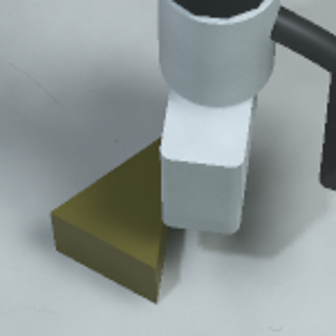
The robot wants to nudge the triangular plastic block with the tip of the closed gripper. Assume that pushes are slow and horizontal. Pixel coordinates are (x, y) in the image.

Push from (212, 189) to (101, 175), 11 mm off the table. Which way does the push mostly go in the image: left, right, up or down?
left

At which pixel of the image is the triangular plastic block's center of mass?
(130, 220)

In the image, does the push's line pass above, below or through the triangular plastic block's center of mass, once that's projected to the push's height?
Above it

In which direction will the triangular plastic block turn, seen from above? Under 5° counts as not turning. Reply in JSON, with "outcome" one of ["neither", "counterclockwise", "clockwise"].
{"outcome": "counterclockwise"}
